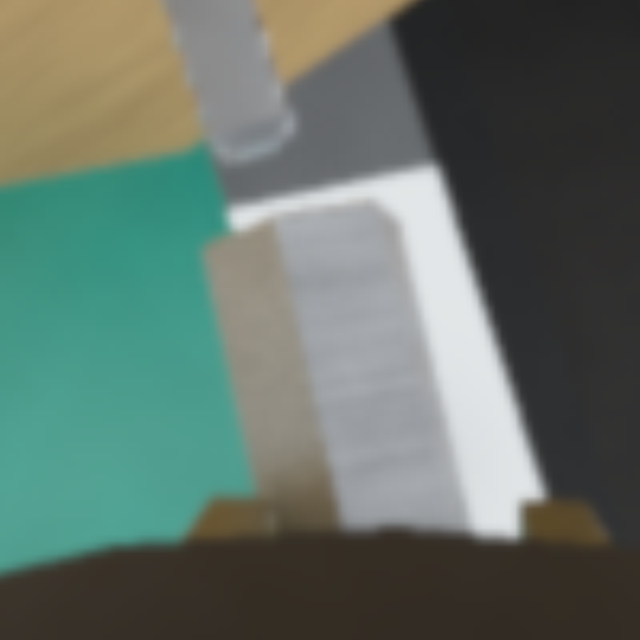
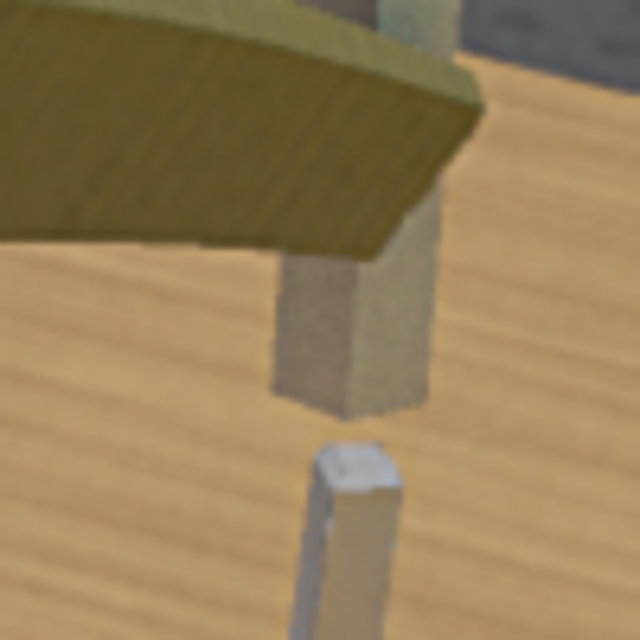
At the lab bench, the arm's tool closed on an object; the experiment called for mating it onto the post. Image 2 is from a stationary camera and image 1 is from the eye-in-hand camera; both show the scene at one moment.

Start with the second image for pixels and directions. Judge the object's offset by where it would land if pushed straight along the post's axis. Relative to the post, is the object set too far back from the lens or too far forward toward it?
Too far back from the lens, 1 mm.
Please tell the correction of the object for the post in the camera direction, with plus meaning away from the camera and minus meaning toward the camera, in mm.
-1 mm
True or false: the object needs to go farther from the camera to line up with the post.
False
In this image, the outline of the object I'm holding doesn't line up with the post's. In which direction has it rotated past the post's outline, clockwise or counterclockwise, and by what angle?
Clockwise, 19°.
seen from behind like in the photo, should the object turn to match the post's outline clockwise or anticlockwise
anticlockwise
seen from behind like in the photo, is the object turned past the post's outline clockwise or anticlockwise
clockwise
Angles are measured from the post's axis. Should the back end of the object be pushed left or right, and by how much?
Right, 3°
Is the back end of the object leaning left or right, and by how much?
Left, 3°
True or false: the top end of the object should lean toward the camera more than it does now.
False
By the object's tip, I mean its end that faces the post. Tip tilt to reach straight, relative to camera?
7° toward the camera.
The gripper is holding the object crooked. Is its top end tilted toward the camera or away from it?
toward
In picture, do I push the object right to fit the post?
Yes
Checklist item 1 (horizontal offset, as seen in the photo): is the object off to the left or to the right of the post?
Left
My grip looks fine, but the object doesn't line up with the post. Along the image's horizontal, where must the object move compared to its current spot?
To the right of it.
